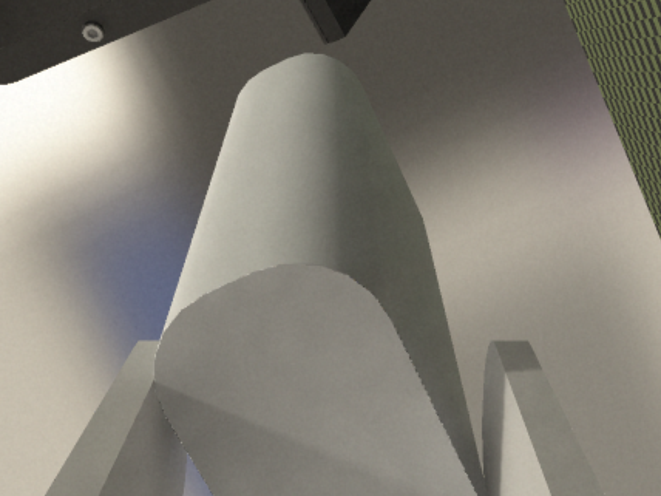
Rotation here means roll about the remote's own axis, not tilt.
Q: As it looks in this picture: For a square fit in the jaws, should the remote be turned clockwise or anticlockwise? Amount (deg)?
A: Clockwise, 24.9°

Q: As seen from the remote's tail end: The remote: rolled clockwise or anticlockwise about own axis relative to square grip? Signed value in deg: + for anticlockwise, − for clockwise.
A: 24.9

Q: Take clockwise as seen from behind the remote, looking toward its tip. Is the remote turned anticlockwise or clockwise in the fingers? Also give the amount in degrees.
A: Anticlockwise, 24.9°

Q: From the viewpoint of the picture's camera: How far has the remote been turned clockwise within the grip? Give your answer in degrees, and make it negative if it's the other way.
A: -24.9
